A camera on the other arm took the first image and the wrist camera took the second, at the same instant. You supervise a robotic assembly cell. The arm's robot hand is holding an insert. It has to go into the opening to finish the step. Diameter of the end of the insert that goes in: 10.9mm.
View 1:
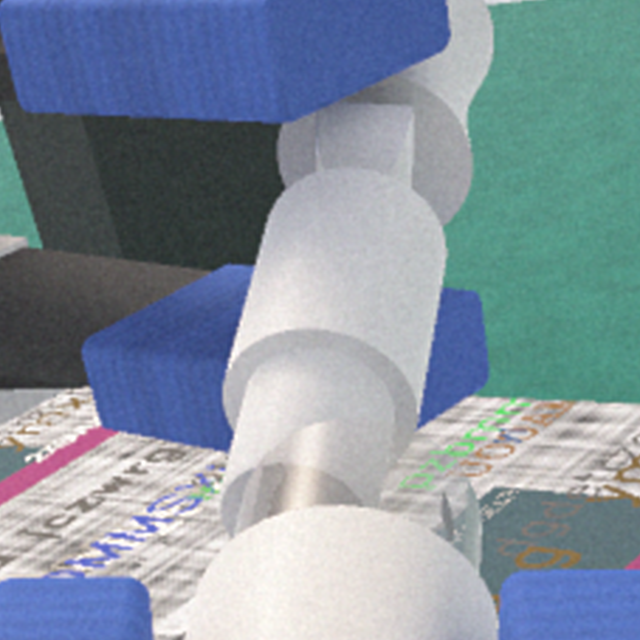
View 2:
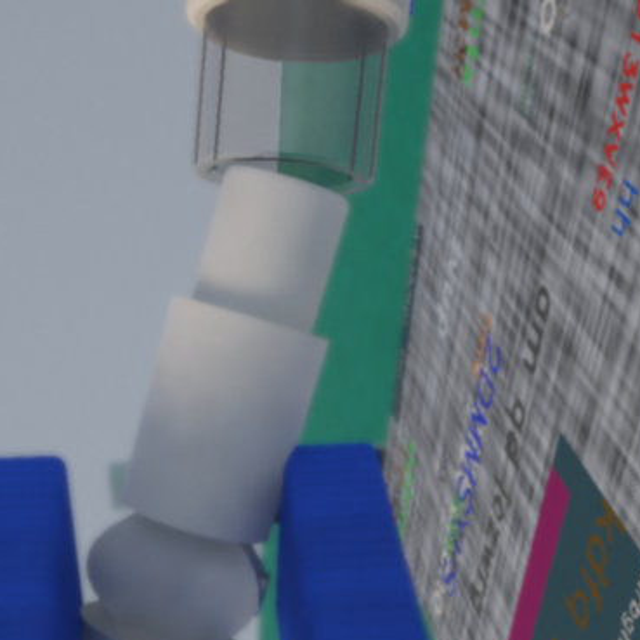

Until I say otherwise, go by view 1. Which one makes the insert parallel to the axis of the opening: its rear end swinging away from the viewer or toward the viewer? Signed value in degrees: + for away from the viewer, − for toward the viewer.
12

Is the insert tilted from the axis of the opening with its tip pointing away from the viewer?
Yes

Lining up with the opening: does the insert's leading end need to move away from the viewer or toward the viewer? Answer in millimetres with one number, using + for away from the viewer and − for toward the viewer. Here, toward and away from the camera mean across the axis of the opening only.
-1.7

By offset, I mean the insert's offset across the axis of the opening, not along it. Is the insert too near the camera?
No

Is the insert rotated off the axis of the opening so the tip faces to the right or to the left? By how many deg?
Left, 2°

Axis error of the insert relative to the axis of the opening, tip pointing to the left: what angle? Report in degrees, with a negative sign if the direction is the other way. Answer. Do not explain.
2
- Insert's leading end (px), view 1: [295, 519]
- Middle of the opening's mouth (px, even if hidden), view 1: [361, 521]
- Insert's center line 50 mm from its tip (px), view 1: [388, 99]
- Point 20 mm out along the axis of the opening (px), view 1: [382, 374]
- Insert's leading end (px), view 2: [288, 184]
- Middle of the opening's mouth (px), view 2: [282, 178]
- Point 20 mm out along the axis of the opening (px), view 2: [261, 406]
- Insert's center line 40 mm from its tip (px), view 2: [165, 620]
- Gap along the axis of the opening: 1.4 mm
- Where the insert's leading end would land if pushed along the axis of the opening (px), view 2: [290, 167]
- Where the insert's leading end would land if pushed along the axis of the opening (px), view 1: [292, 531]
